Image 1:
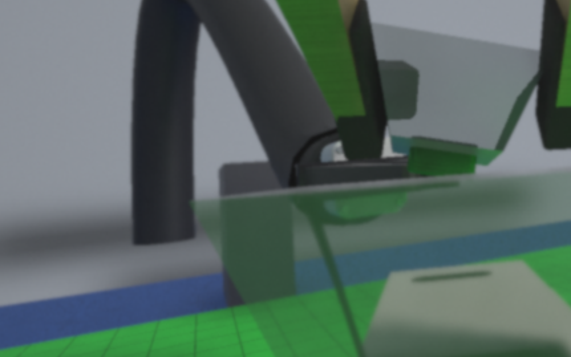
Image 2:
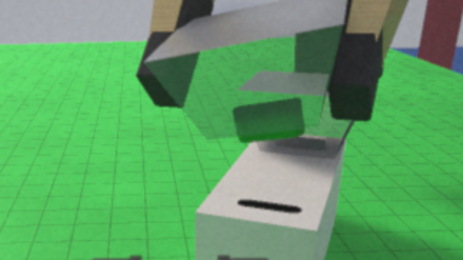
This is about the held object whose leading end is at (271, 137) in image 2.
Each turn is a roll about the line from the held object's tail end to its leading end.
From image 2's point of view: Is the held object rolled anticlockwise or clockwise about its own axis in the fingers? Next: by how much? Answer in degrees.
8° anticlockwise
